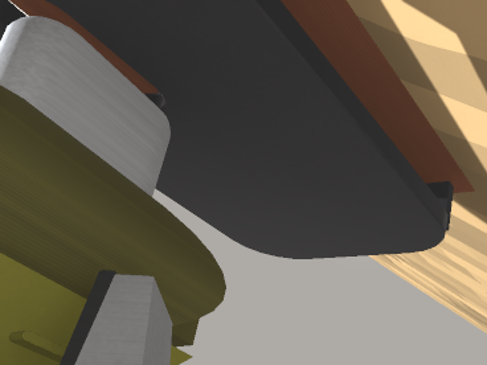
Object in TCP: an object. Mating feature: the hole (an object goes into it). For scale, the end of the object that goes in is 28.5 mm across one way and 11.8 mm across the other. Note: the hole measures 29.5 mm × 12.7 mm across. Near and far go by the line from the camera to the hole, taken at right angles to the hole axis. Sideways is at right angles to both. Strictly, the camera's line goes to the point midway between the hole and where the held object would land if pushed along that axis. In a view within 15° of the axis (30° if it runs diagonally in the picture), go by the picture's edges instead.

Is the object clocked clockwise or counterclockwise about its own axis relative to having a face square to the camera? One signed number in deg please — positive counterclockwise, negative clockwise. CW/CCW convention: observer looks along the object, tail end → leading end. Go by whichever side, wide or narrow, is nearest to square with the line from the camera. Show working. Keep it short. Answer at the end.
Across its leading end, its midline runs from (23, 18) to (157, 135)
Square to the camera, that would run from (3, 40) to (180, 120)
So it's rolled about 32° clockwise
Final answer: -32

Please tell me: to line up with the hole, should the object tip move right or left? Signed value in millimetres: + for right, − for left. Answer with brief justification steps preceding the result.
Leading end at (97, 83), hole at (83, 61)
Gap along the axis ≈ 3.3 mm
Pushed straight in, it lands at (102, 65)
Its miss has a component of 19.6 px right
Scale that way ≈ 7.24 px/mm
Offset = 19.6 / 7.24 = 2.7 mm
Final answer: -2.7

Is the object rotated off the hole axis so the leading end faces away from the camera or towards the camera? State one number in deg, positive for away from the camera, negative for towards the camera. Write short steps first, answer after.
Leading end at (97, 83)
30 mm back along its center line: (37, 245)
If it were straight, that would be at (45, 255)
The difference has a component of 6.6 px towards the camera
At about 1.99 px/mm, that's 6.6 / 1.99 = 3.3 mm
Its tail end leans asin(3.3 / 30) = 6° that way, so its leading end points away from the camera
Final answer: 6

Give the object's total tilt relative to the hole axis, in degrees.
7°
